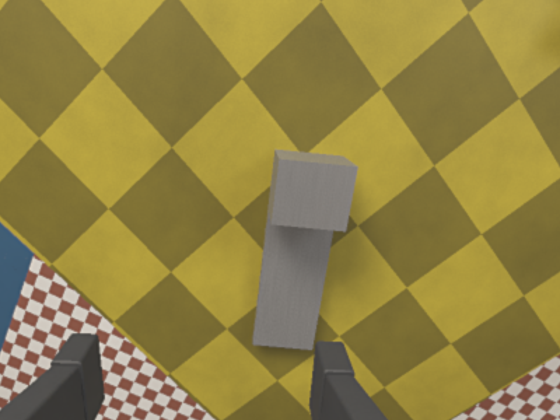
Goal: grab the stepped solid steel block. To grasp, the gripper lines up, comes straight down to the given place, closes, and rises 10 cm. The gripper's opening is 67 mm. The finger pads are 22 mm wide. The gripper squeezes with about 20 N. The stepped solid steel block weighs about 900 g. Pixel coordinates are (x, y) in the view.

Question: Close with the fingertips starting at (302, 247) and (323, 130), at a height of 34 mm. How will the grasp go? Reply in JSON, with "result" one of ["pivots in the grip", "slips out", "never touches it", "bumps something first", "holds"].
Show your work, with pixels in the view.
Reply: Way in: clear.
The fingers overlap it by 12 mm from their tips.
Width at the pads: 35 mm
Once gripped, the pads press on it head-on.
Weight: about 900 g
Center of mass: (301, 227), 26 mm horizontally from the middle of where it's gripped
The pads can hold that.
Answer: {"result": "holds"}
